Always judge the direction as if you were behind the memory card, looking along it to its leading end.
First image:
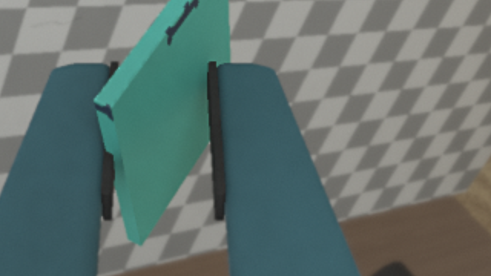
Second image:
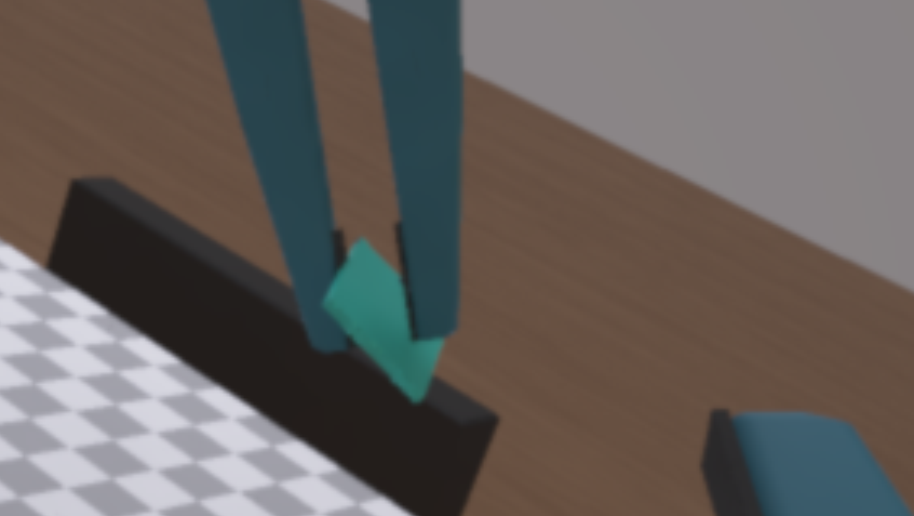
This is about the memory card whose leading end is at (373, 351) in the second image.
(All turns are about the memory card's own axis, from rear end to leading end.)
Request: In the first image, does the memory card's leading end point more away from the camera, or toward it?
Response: Away
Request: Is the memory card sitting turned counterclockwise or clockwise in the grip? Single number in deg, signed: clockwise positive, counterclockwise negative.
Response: 31.1
